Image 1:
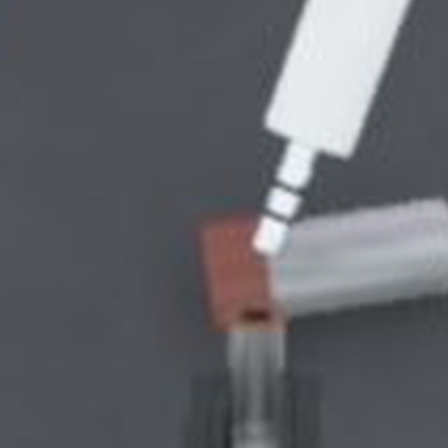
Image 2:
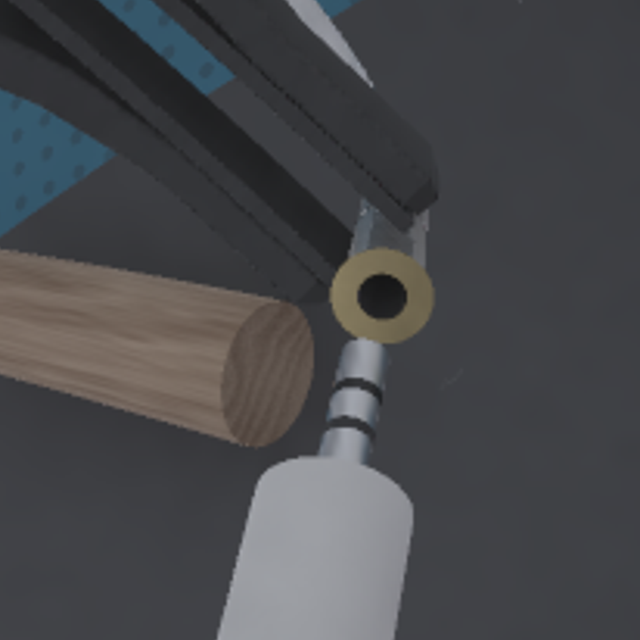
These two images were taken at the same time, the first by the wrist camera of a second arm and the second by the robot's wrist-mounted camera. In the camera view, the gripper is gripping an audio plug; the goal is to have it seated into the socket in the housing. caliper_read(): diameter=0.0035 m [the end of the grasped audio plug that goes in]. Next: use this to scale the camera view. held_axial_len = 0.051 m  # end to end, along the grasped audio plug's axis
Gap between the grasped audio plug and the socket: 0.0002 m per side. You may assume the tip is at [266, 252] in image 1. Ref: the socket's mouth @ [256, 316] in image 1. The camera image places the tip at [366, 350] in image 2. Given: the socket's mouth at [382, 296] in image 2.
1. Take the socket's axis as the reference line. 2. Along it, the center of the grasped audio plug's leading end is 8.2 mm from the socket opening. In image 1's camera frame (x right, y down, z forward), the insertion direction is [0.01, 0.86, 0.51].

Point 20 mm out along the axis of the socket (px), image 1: [254, 157]
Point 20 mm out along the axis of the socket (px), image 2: [366, 411]
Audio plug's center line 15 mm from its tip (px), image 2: [331, 519]
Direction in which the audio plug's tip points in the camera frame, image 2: [0.19, -0.85, 0.49]
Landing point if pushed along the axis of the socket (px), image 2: [373, 309]
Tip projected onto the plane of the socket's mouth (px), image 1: [266, 315]

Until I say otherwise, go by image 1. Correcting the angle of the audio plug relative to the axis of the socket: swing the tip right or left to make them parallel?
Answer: Right

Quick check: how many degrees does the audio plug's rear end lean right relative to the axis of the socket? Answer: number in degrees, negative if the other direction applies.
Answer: 20.4

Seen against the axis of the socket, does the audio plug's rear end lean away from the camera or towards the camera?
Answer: Away

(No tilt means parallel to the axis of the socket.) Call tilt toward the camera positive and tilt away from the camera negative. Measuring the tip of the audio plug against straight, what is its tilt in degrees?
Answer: +12.3°
